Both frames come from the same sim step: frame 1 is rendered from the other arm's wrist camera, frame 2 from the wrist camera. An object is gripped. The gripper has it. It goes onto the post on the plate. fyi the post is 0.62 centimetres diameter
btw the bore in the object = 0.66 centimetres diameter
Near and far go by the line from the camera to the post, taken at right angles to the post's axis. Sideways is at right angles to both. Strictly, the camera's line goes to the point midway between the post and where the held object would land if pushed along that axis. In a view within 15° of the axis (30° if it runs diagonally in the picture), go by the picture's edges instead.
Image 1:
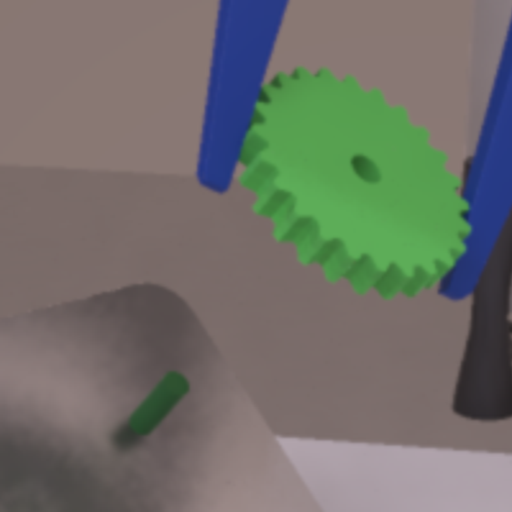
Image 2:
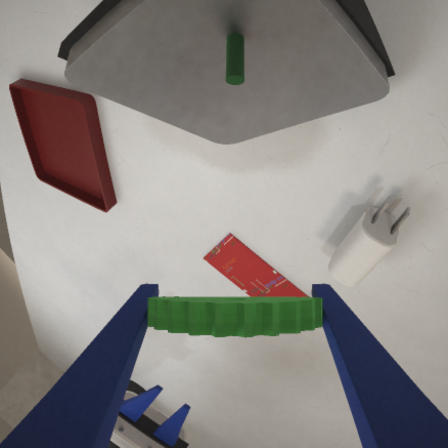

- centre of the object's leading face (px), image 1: (344, 193)
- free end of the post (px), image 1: (176, 383)
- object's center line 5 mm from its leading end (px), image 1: (359, 177)
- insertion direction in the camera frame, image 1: [-0.56, 0.48, 0.67]
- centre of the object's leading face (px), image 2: (235, 299)
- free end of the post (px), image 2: (235, 80)
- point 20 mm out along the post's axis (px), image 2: (235, 136)
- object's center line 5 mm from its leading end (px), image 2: (235, 317)
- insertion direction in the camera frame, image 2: [0.00, -0.96, 0.29]
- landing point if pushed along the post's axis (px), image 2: (235, 80)
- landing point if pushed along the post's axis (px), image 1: (177, 383)
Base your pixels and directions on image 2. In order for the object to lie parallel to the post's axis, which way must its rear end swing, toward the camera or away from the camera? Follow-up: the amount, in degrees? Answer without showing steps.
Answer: 0 degrees
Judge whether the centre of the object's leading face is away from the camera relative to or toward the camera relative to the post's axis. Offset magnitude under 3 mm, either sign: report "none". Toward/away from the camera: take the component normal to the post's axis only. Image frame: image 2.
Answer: none
